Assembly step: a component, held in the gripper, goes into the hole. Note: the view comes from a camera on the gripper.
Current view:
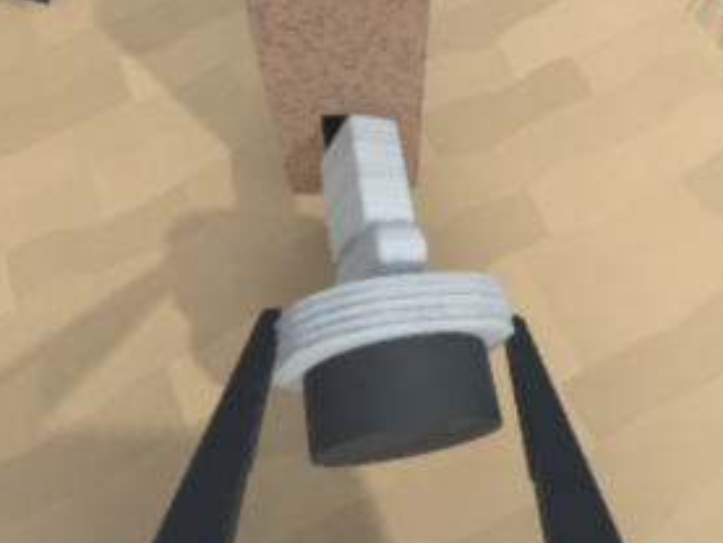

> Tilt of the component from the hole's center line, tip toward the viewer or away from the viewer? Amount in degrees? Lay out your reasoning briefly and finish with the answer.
If it were straight, the component would be seen about 64° from end-on
It's seen about 64° from end-on
Its tail end leans 64 - 64 = 0°
Final answer: 0°
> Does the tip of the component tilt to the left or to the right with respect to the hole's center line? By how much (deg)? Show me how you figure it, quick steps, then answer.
Tip at (358, 139)
50 mm back along its center line: (390, 345)
If it were straight, that would be at (364, 348)
The difference has a component of 26.4 px to the right
At about 4.54 px/mm, that's 26.4 / 4.54 = 5.8 mm
Its tail end leans asin(5.8 / 50) = 7° that way, so its tip points to the left
Final answer: 7° left
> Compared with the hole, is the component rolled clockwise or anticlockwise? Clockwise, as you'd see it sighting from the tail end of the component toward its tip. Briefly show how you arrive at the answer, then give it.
Across its tip, its midline runs from (334, 139) to (382, 139)
Matched to the hole, that would run from (333, 143) to (383, 135)
So it's rolled about 20° clockwise
Final answer: Clockwise
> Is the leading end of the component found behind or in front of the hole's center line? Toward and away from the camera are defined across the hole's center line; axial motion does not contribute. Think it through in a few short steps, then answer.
Tip at (358, 139), hole at (350, 137)
Gap along the axis ≈ 3.7 mm
Pushed straight in, it lands at (358, 126)
Its miss has a component of 11.5 px toward the viewer
Scale that way ≈ 1.7 px/mm
Offset = 11.5 / 1.7 = 6.8 mm
Final answer: In front
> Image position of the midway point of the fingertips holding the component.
(391, 318)
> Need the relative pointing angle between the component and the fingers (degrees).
40
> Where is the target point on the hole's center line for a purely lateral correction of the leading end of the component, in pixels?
(350, 150)
